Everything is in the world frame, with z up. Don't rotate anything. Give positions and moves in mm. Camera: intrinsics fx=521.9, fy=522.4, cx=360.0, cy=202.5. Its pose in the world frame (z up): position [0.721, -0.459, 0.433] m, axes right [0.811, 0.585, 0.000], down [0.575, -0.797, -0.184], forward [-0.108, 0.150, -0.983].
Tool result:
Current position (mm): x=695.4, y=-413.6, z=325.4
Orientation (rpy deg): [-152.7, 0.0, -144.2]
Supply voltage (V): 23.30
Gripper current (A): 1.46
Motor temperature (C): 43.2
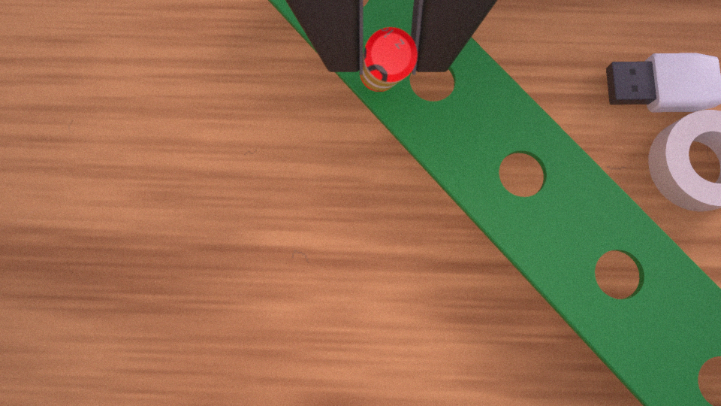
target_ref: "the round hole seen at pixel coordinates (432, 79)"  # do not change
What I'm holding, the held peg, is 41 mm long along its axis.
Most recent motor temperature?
43.2 C
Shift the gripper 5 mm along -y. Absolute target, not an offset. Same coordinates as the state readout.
x=695.4, y=-418.6, z=325.4
